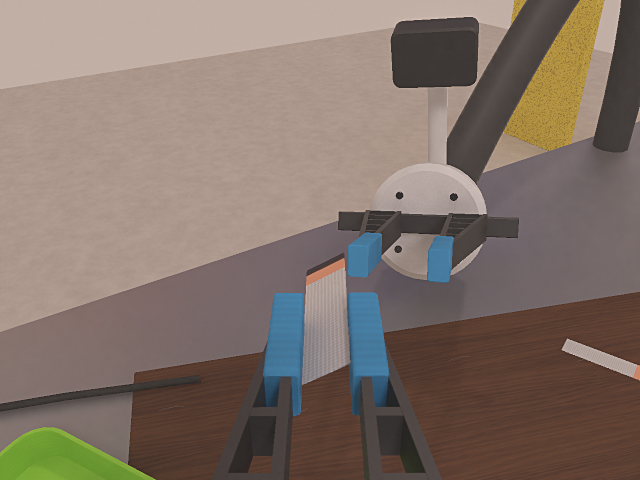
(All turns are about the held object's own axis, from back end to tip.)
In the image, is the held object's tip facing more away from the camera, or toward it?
away

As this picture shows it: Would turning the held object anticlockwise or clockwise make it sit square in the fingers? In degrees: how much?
30° clockwise
